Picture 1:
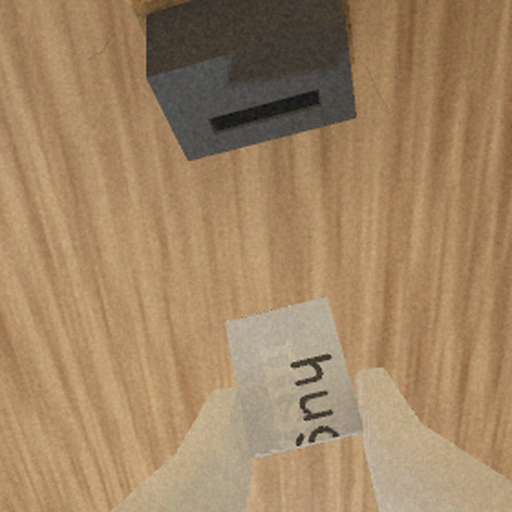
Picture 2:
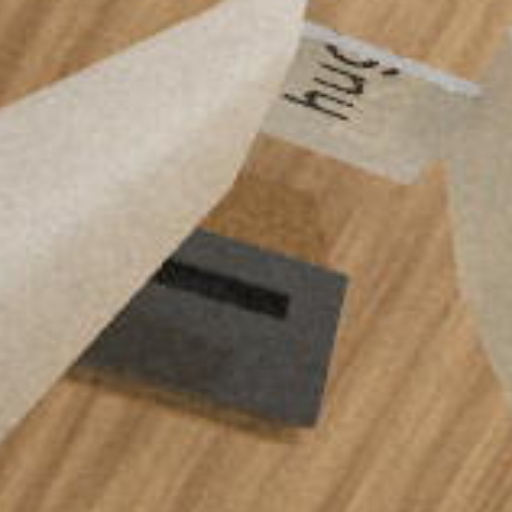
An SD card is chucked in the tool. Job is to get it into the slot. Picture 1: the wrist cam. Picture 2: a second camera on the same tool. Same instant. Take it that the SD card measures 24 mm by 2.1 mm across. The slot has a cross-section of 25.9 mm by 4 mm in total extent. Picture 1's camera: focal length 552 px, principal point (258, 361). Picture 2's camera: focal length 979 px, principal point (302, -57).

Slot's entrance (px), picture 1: (265, 112)
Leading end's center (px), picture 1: (276, 310)
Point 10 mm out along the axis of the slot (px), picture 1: (268, 143)
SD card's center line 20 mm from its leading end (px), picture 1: (295, 391)
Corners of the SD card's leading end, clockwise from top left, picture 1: (224, 321), (326, 295), (327, 299), (226, 325)
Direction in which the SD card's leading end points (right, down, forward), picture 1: [-0.19, -0.91, 0.37]
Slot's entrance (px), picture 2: (217, 286)
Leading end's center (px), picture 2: (332, 151)
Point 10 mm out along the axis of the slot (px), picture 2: (227, 278)
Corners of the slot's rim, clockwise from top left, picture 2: (150, 253), (289, 296), (283, 319), (143, 276)
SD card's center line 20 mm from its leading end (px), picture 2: (361, 97)
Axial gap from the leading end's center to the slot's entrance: 45 mm
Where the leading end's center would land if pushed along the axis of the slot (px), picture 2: (265, 210)
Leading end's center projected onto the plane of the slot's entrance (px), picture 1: (260, 162)

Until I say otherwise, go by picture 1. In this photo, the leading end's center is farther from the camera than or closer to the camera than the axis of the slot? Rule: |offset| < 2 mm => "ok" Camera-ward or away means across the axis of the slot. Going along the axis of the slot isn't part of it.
Farther

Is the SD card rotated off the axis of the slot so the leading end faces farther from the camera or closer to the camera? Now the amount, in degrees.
3.2° closer

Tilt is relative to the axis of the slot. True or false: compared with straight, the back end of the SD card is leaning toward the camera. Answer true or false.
false

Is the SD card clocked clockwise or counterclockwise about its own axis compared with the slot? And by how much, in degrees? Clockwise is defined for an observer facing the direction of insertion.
4.7° clockwise

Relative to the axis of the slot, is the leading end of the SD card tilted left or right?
Left

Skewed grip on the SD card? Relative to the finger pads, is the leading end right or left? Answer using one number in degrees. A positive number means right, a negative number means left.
-6.3

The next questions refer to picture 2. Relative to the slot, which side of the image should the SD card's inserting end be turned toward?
Left

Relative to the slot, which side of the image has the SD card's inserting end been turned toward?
Right
